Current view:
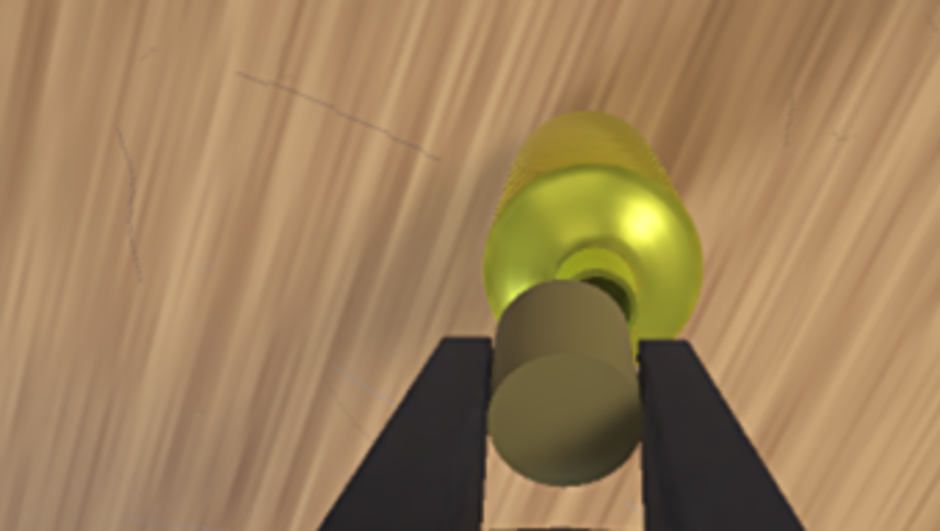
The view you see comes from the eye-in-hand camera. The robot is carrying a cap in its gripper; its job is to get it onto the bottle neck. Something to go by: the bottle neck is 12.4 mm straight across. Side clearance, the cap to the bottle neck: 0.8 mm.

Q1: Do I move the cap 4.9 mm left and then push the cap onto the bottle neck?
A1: No. That move goes the wrong way. Tilt the cap's back end 8° to the near side, pivoting on its leading end. Shift the cap 4.9 mm right. Then guide it straight on.
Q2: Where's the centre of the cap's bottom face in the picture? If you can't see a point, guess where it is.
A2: (562, 340)
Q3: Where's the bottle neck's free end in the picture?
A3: (596, 310)
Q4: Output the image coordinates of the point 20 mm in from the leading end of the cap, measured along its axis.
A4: (565, 418)
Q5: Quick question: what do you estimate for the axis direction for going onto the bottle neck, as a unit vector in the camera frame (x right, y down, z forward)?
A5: [0.01, -0.34, 0.94]
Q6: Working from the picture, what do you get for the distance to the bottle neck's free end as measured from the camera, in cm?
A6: 14.0 cm
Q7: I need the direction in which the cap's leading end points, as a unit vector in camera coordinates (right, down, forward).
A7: [-0.02, -0.46, 0.89]
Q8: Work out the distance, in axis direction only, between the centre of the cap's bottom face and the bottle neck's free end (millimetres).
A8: 11.6 mm
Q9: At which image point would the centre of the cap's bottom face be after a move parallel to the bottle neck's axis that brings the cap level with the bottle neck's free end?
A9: (562, 314)
